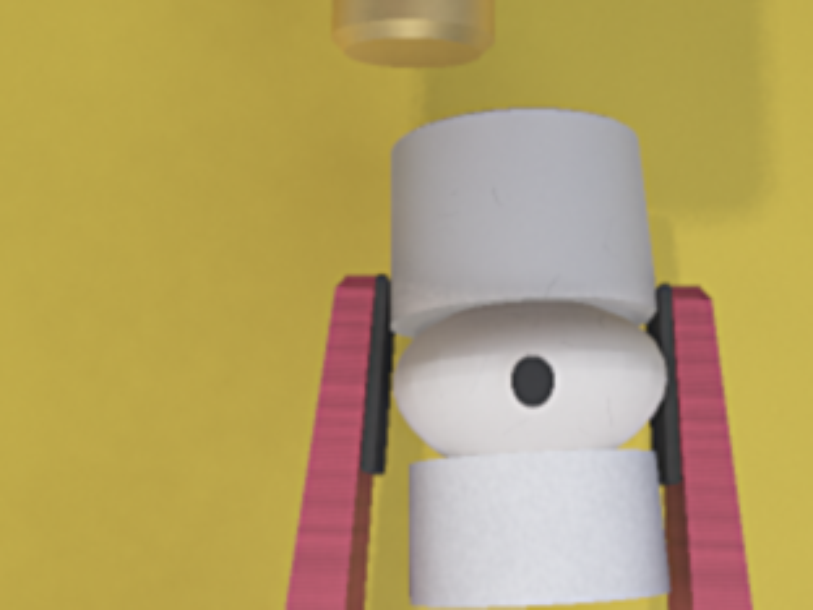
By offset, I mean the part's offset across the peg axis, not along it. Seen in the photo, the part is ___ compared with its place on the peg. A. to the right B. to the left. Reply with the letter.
A
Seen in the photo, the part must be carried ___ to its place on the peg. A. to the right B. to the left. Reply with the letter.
B
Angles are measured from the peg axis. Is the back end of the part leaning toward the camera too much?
Yes
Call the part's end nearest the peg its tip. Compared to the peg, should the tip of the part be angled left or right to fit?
Right.
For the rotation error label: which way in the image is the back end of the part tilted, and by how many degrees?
Right, 2.5°
